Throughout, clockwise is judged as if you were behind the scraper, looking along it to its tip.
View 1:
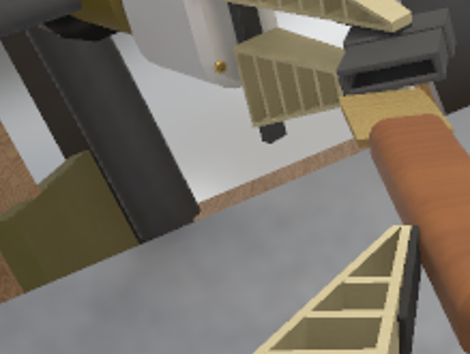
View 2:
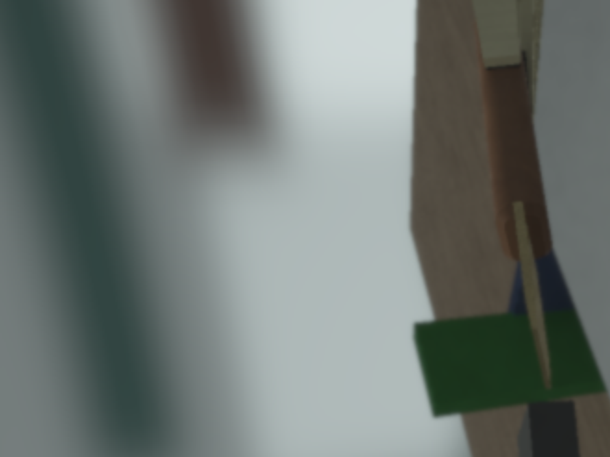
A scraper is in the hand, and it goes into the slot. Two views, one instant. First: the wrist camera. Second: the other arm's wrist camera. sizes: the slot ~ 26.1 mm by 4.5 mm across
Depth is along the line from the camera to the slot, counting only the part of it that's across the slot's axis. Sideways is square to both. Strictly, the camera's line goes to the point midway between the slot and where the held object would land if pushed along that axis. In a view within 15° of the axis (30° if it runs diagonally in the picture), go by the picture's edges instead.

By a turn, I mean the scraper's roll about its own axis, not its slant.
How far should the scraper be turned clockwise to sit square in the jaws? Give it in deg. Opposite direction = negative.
0
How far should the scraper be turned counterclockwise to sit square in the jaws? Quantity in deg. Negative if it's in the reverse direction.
0
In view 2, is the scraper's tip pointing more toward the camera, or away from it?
Toward
